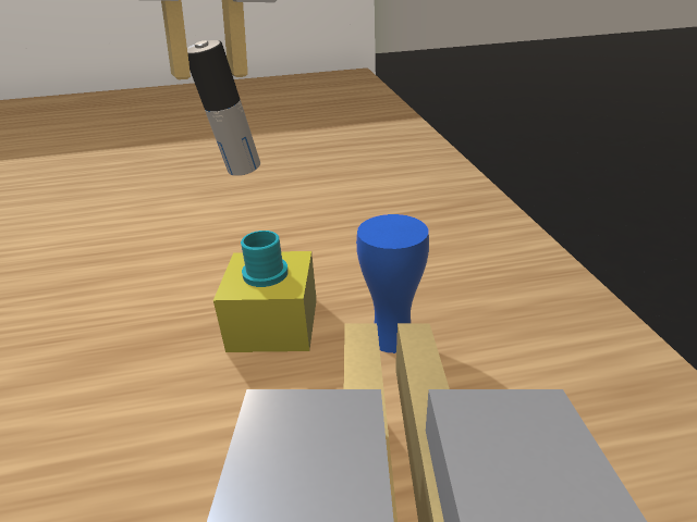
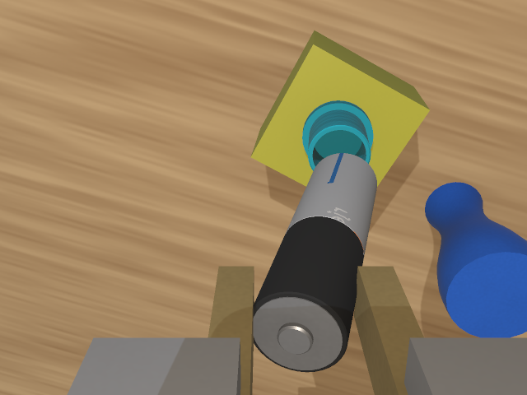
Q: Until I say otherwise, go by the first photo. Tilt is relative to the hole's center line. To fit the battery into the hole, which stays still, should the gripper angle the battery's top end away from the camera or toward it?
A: Angle the top end 5 degrees away from the camera.
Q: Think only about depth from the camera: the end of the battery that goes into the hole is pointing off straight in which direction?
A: Away from the camera
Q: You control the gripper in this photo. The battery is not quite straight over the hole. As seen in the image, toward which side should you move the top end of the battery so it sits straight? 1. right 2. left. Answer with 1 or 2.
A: 1
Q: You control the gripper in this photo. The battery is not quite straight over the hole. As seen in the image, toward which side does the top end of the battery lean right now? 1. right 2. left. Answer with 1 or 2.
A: 2
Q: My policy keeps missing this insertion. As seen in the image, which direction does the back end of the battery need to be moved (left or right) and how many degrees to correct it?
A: Right, 9 degrees
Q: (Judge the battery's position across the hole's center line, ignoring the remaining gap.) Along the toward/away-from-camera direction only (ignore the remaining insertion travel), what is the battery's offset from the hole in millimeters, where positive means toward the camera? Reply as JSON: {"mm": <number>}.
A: {"mm": -5}
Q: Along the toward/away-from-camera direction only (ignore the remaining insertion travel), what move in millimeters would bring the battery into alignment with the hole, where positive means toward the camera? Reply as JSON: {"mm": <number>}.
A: {"mm": 5}
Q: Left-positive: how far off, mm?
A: 2 mm
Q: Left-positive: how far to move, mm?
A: -2 mm
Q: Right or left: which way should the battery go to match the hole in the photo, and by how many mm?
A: Right, 2 mm
